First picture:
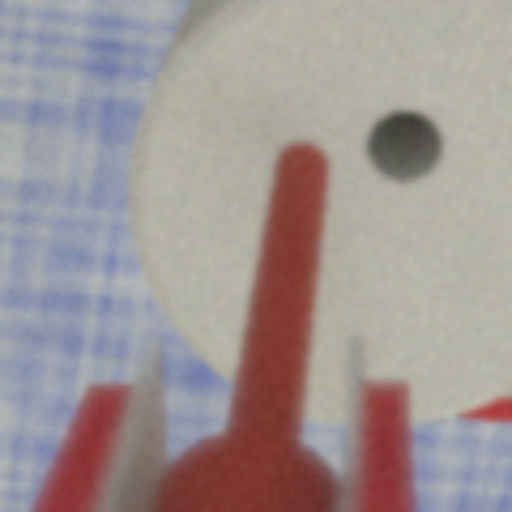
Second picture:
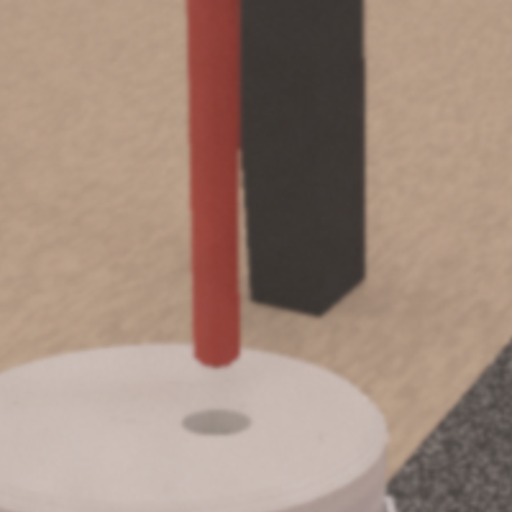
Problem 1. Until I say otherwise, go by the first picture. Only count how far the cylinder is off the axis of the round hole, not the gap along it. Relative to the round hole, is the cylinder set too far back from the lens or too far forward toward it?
Too far back from the lens, 1 mm.
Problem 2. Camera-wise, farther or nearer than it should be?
Farther
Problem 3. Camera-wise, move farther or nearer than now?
Nearer
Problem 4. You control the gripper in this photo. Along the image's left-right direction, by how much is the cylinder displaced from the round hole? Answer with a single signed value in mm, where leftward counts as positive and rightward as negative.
+8 mm
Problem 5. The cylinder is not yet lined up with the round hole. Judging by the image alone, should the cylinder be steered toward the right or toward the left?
Toward the right
